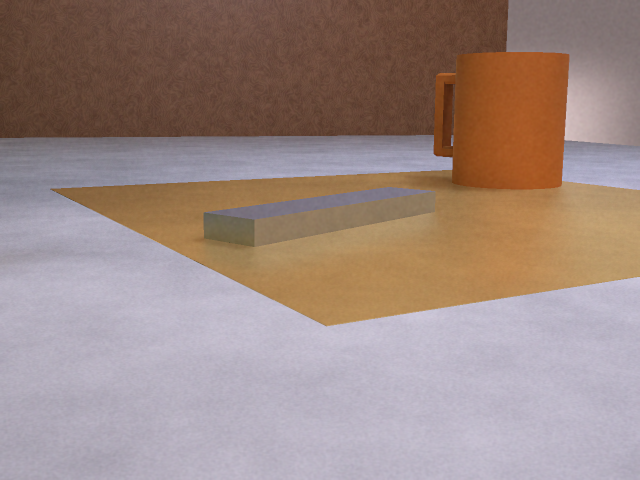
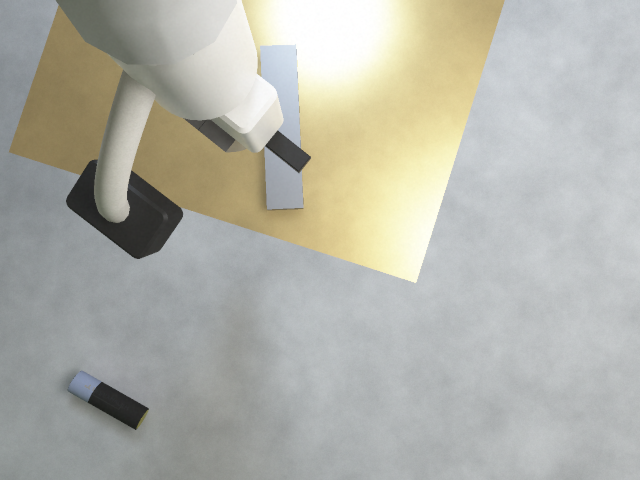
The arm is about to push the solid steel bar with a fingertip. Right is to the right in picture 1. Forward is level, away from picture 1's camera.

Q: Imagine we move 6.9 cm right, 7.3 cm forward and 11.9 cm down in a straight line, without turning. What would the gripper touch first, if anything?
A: Nothing
